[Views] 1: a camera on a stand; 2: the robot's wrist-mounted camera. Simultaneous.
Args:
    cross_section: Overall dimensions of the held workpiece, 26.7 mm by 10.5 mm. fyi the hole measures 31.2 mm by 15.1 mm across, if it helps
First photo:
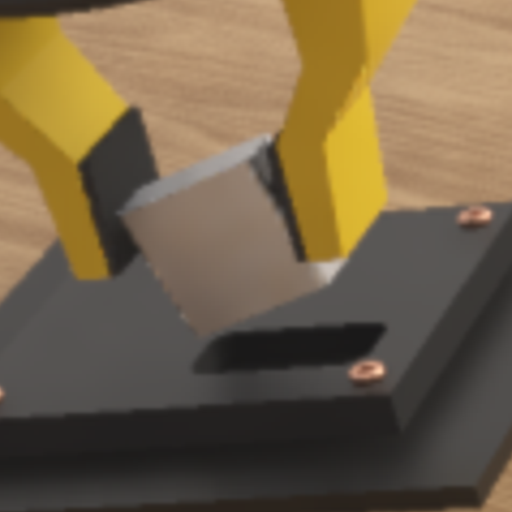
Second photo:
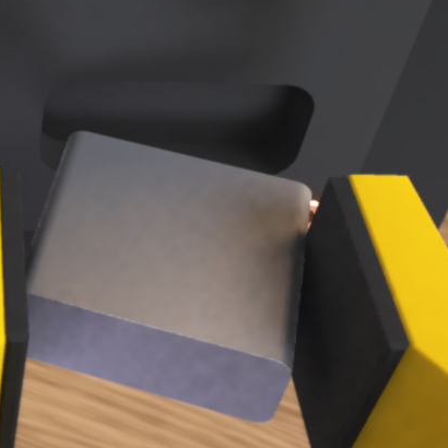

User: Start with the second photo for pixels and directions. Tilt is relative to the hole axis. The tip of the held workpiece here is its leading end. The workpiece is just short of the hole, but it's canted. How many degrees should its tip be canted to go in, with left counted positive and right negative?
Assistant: +17.0°
